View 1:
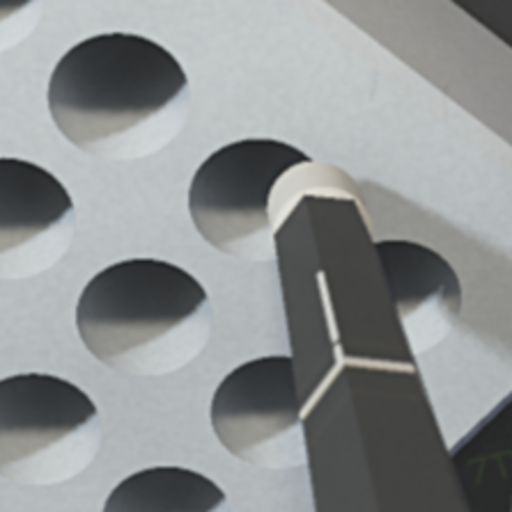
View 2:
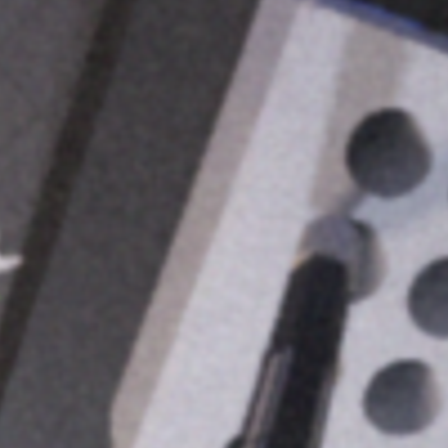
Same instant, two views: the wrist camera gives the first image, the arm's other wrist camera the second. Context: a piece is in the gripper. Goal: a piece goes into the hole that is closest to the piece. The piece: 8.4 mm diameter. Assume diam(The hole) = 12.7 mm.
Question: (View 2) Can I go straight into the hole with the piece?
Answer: Not yet. Tilt the piece's tail end 17° right and 7° up in the image, pivoting on its leading end. Move the piece 3.2 mm right and 4.0 mm down in the image. Then push it straight in.
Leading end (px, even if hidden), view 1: (315, 206)
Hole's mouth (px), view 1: (258, 200)
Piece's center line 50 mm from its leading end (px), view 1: (359, 378)
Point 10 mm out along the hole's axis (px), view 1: (260, 259)
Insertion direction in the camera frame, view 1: [0.01, -0.34, 0.94]
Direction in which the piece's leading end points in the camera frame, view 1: [0.01, -0.03, 1.00]
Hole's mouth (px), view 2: (346, 262)
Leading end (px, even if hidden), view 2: (330, 242)
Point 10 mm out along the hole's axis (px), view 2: (362, 287)
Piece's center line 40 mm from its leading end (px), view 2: (293, 392)
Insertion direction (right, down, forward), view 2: [0.01, -0.39, 0.92]
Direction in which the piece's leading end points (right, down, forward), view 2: [0.30, -0.47, 0.83]
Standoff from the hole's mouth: 3.7 mm
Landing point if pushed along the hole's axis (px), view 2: (325, 233)
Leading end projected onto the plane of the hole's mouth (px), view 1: (313, 185)
